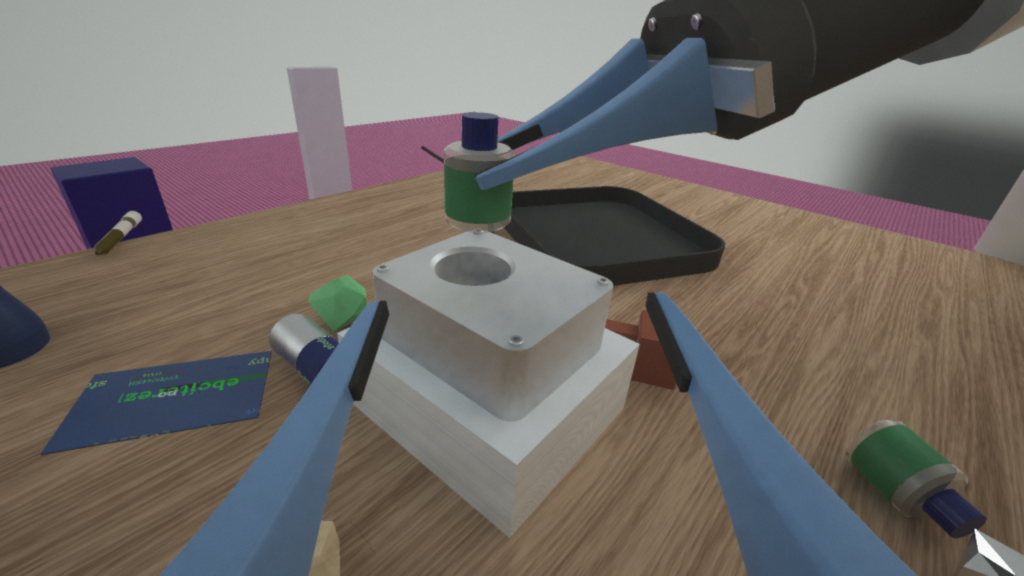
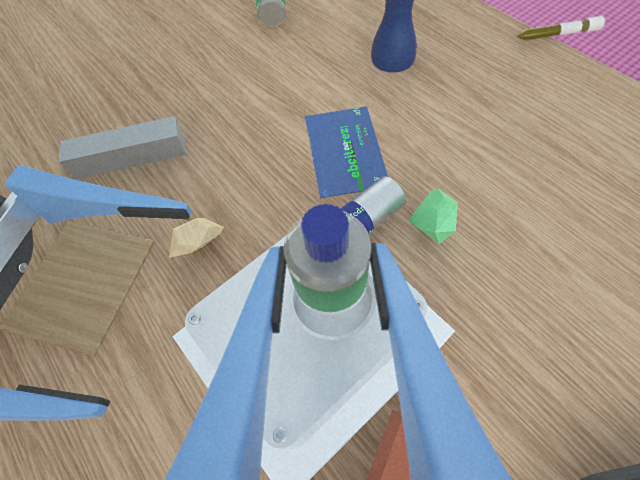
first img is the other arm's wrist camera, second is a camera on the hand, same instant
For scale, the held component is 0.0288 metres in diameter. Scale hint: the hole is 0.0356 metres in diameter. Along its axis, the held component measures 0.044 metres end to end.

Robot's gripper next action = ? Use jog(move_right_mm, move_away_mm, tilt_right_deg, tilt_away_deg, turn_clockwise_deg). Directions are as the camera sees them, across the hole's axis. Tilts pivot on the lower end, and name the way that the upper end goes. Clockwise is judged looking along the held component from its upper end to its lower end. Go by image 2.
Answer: jog(0.1, 1.8, 0, 0, 0)
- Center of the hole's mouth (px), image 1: (473, 264)
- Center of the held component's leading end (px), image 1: (477, 221)
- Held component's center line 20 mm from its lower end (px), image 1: (478, 176)
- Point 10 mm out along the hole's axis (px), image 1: (473, 244)
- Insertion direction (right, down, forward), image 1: [-0.05, 0.86, 0.51]
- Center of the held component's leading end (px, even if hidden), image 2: (330, 281)
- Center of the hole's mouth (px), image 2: (332, 295)
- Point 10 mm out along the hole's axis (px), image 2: (331, 287)
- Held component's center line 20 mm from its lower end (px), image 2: (328, 259)
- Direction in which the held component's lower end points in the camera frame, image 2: [0.06, 0.48, 0.88]
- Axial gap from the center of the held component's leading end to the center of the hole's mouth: 21.0 mm
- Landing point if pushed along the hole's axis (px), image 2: (332, 299)
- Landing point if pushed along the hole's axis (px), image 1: (476, 264)
